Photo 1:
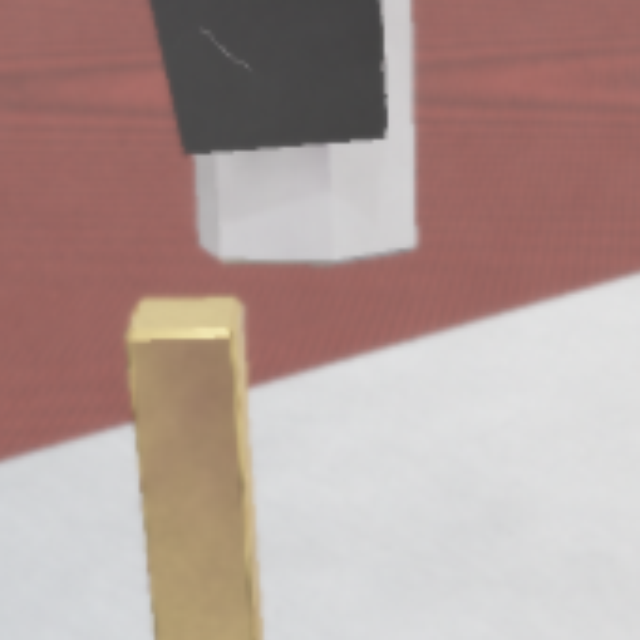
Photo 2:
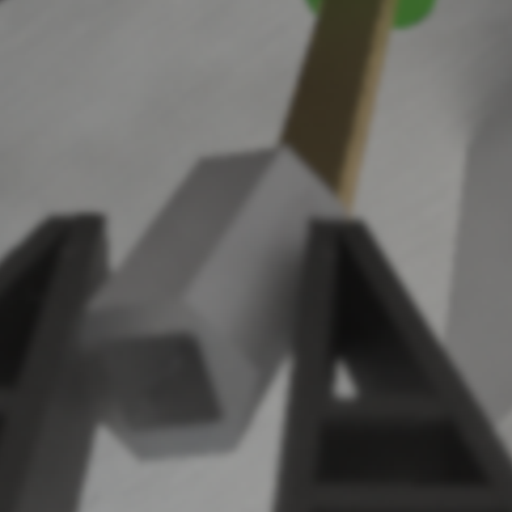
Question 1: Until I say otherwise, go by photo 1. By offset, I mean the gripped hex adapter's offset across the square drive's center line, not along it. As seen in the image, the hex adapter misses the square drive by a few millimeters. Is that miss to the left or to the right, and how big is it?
To the right, 7.3 mm
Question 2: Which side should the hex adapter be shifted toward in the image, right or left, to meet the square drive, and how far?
Left, 7.3 mm
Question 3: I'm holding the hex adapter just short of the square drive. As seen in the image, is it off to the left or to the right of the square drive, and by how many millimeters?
To the right, 7.3 mm
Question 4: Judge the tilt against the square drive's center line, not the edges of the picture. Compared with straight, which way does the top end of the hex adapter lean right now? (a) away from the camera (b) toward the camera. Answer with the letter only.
a
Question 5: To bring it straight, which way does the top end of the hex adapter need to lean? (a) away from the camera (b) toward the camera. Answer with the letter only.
b
